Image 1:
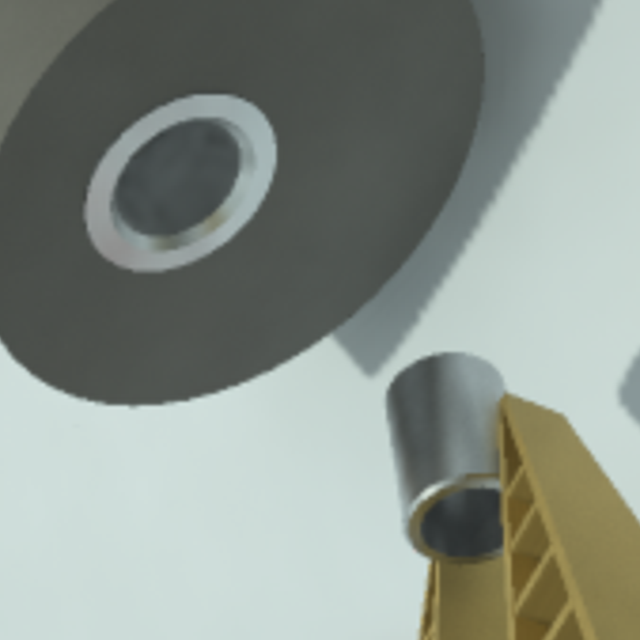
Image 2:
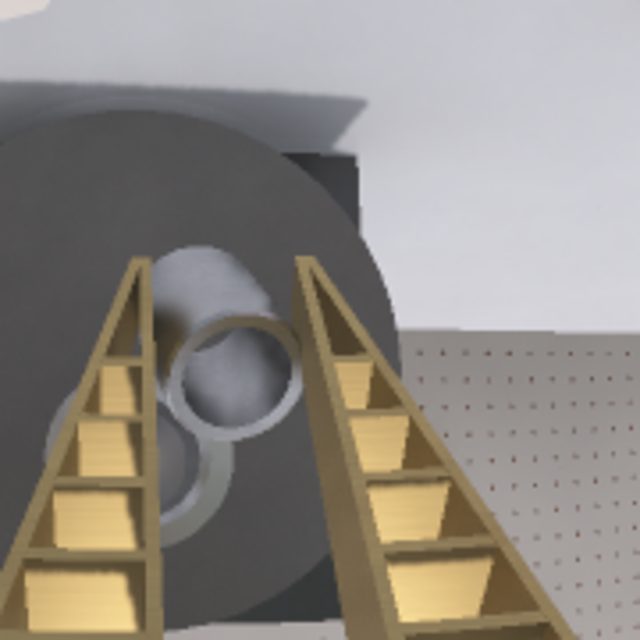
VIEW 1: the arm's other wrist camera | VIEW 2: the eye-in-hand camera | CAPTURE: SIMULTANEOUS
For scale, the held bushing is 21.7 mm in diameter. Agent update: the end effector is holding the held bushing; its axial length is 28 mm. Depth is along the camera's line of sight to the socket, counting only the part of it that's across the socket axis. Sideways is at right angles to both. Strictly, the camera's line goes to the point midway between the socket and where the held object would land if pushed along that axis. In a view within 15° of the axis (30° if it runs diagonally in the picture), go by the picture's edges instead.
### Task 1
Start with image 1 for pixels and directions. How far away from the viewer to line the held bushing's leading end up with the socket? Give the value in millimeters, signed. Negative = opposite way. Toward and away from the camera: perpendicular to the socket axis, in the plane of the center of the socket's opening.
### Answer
-21.9
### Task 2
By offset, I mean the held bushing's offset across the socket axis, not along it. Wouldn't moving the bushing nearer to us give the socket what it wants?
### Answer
Yes
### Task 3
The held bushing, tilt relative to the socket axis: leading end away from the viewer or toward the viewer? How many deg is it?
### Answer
23 deg away
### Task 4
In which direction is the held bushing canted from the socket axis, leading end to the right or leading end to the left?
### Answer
right
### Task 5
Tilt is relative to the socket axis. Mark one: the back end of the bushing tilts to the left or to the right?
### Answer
left
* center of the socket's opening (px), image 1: (185, 186)
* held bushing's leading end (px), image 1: (445, 398)
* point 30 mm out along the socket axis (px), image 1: (270, 282)
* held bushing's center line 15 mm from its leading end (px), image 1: (459, 461)
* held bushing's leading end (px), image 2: (194, 307)
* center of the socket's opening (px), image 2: (139, 457)
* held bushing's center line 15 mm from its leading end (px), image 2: (216, 342)
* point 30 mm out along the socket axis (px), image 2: (152, 452)
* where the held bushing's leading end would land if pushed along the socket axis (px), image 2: (160, 349)
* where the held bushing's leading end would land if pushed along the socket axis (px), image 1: (270, 210)
